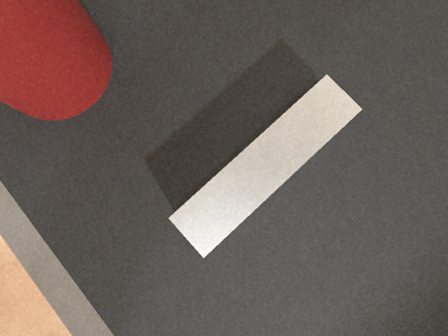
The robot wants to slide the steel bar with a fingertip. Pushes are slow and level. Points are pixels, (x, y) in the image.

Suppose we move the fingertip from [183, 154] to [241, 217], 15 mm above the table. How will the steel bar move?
It slides, and turns counterclockwise by about 30° (seen from above).
